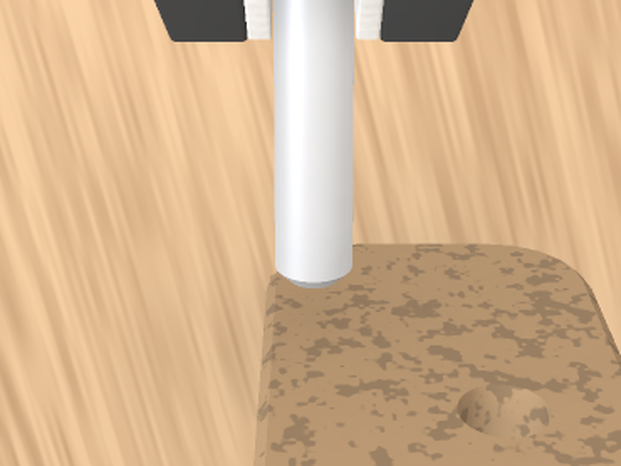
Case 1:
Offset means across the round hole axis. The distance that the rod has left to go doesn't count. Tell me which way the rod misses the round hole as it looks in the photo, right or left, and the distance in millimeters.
Left, 16.5 millimeters
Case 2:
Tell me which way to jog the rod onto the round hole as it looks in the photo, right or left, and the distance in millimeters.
Right, 16.5 millimeters
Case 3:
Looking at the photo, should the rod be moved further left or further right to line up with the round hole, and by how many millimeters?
Further right, 16.5 mm
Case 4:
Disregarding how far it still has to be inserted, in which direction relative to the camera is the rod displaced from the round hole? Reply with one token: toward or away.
away
